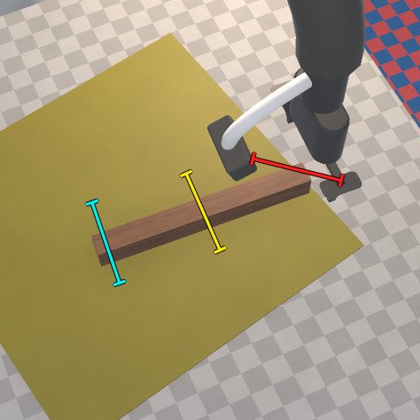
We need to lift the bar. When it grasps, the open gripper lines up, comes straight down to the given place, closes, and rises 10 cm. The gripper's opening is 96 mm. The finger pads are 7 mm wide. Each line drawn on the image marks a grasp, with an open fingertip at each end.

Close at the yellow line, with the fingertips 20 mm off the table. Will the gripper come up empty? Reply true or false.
false
